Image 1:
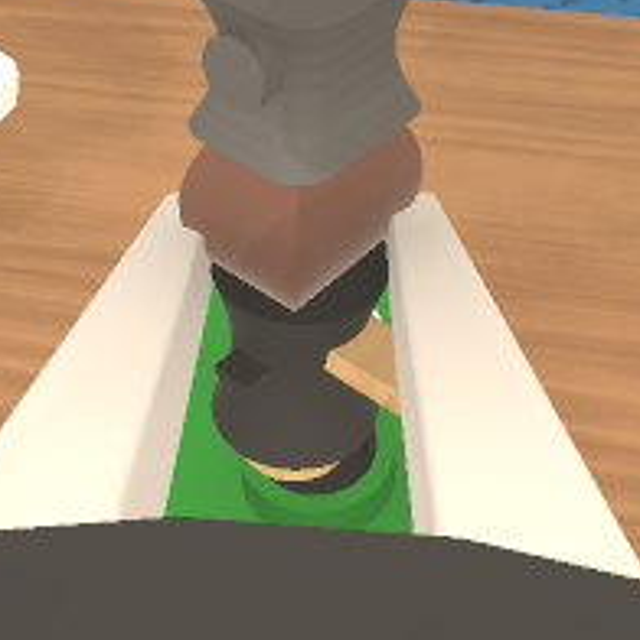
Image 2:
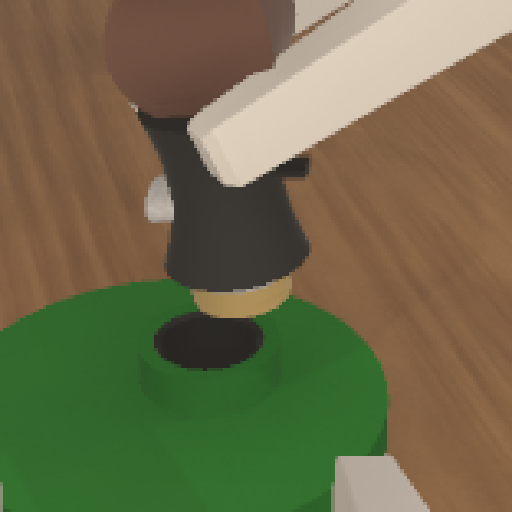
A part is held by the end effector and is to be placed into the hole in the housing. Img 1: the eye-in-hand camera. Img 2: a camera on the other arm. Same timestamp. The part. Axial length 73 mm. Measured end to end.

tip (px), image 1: [293, 437]
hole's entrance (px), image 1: [316, 443]
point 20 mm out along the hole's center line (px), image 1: [311, 353]
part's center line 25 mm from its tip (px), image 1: [298, 304]
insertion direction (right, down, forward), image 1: [0.03, 0.79, 0.61]
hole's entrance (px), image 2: [208, 338]
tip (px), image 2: [243, 294]
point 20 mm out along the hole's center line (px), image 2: [202, 228]
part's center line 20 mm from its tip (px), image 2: [225, 178]
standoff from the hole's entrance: 8.3 mm
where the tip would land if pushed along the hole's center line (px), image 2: [245, 338]
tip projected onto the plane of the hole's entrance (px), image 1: [296, 473]
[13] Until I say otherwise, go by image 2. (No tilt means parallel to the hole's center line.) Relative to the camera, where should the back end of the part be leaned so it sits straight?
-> Toward the camera
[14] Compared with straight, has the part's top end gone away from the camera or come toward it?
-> Away
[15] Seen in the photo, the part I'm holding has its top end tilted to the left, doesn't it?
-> Yes
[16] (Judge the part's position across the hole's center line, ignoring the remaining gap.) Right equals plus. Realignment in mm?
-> -5.8 mm
